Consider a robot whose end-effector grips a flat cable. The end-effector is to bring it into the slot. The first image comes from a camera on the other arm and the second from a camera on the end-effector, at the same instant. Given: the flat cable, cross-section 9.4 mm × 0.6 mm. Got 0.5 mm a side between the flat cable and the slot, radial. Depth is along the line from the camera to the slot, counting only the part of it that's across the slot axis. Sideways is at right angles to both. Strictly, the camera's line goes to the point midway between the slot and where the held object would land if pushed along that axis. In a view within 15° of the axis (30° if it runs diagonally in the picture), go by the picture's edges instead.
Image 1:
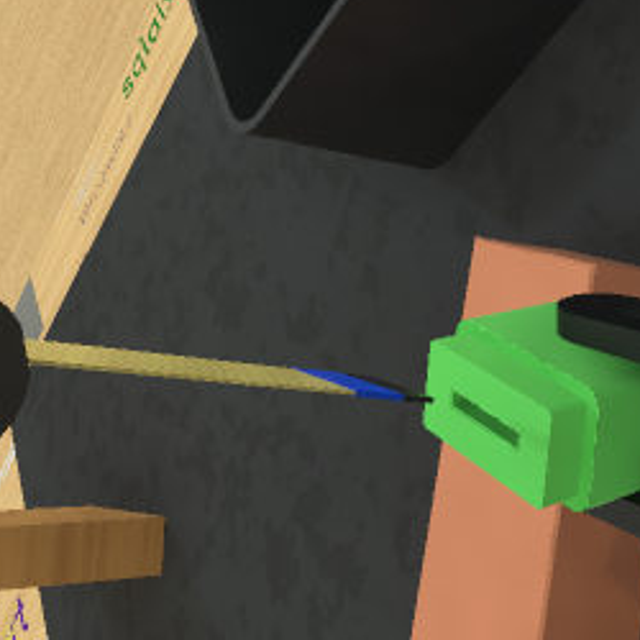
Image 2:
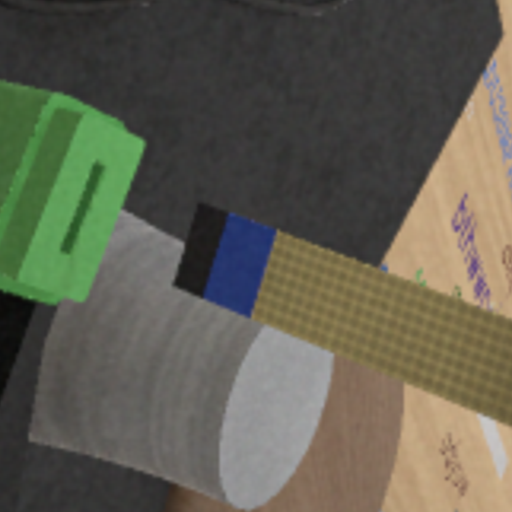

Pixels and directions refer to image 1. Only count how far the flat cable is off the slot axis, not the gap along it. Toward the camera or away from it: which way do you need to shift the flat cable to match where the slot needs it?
Away

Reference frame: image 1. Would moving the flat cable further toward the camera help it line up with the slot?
No

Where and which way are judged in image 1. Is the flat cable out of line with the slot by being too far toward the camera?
Yes

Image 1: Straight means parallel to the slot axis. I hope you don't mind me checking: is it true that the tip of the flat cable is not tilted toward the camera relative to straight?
Yes

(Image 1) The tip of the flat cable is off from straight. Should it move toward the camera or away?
toward

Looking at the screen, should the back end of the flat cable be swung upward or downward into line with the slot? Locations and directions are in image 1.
downward

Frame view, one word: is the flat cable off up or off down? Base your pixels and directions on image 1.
up

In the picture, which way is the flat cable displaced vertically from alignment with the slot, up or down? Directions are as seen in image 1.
Up

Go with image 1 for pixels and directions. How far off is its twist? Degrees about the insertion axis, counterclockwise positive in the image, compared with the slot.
+10
